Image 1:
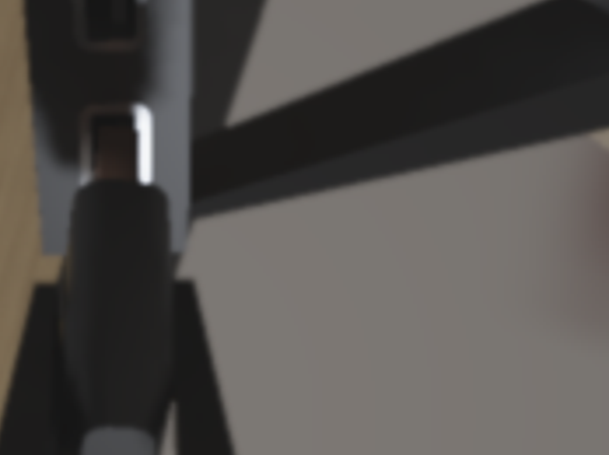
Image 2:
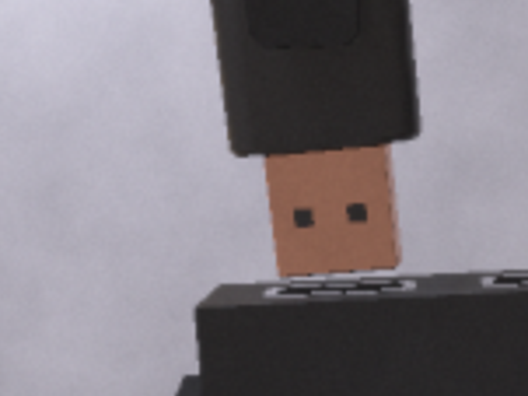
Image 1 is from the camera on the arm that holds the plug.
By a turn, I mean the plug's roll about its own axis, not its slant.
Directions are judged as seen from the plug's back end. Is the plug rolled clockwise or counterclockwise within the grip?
Clockwise

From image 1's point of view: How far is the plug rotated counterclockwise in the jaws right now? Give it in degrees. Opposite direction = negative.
-7

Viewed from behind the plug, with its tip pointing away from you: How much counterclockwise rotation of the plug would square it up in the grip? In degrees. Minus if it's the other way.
7
